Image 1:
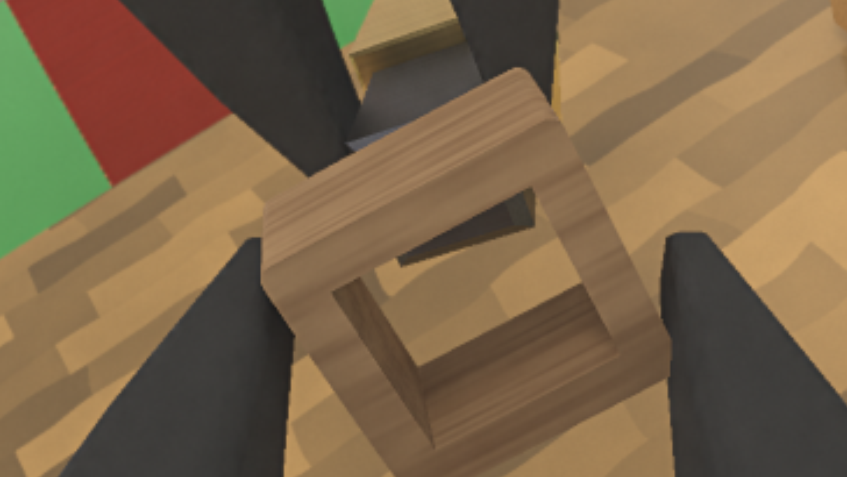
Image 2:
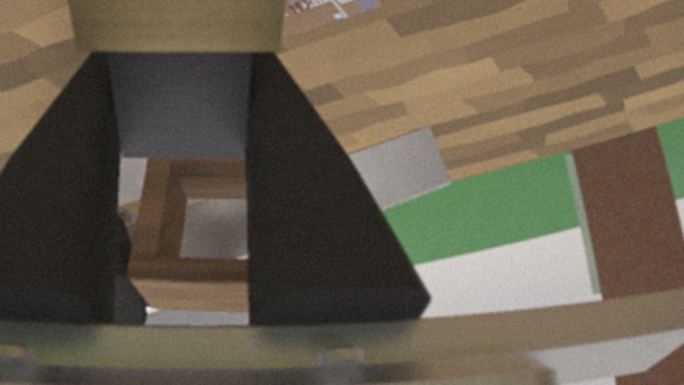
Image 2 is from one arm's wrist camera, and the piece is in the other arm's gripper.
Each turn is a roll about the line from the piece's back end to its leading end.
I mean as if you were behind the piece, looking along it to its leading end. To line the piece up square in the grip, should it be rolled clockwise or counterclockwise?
Clockwise
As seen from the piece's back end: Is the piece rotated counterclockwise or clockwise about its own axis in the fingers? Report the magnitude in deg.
Counterclockwise, 26°
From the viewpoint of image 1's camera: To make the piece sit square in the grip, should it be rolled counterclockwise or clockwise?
Clockwise
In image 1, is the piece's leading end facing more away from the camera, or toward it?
Away
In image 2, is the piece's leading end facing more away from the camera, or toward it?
Toward
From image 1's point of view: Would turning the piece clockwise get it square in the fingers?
Yes
